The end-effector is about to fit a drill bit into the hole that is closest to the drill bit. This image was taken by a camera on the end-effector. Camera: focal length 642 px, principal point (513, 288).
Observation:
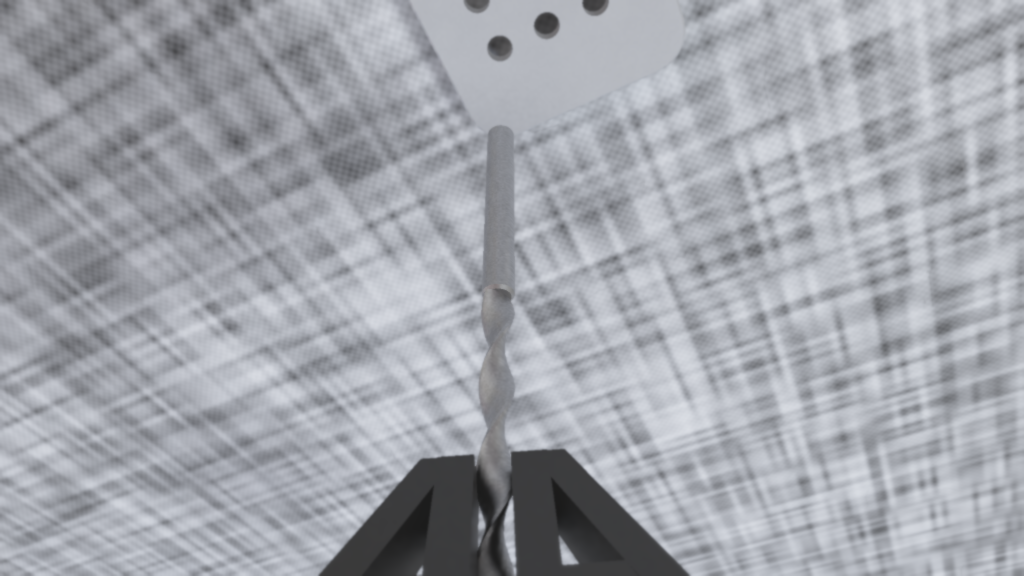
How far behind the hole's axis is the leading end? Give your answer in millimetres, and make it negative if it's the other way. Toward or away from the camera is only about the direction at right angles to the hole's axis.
0
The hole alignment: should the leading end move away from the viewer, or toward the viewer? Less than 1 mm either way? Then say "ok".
ok
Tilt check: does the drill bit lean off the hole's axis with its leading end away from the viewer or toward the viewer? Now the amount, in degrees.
Toward, 14°
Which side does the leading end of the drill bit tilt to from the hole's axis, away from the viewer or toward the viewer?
Toward
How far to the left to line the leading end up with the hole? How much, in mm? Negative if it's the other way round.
0
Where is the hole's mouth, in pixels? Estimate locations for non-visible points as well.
(499, 48)
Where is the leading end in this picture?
(500, 134)
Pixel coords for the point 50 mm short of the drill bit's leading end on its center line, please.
(494, 521)
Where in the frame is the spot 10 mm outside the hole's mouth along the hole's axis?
(500, 67)
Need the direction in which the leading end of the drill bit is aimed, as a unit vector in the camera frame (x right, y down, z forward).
[0.00, -0.78, 0.63]
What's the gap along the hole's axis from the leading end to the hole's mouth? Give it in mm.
36 mm
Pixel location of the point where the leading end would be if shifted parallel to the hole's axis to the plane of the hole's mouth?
(500, 49)
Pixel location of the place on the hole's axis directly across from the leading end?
(500, 133)
